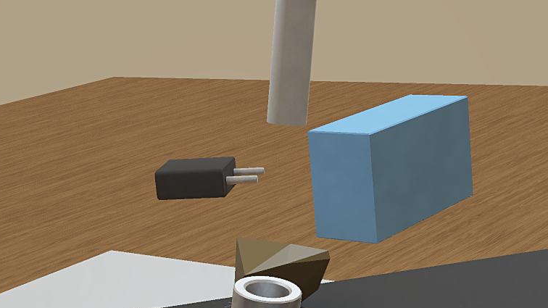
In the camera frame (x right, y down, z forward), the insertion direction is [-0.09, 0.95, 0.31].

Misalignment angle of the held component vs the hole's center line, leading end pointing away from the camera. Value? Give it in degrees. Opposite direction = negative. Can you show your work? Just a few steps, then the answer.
If it were straight, the held component would be seen about 76° from end-on
It's seen about 82° from end-on
Its tail end leans 82 - 76 = 6° further from the camera, so its leading end points nearer to the camera
So: -6

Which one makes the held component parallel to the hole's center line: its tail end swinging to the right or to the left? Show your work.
Leading end at [286, 122]
30 mm back along its center line: [295, 8]
If it were straight, that would be at [299, 9]
The difference has a component of 3.7 px to the left
At about 3.89 px/mm, that's 3.7 / 3.89 = 1.0 mm
Its tail end leans asin(1.0 / 30) = 2° that way, so its leading end points to the right
So: right
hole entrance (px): [267, 288]
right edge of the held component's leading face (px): [306, 124]
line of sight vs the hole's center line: 68°
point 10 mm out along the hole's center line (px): [271, 254]
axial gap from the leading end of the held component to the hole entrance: 46.9 mm
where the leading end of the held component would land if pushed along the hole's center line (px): [268, 288]
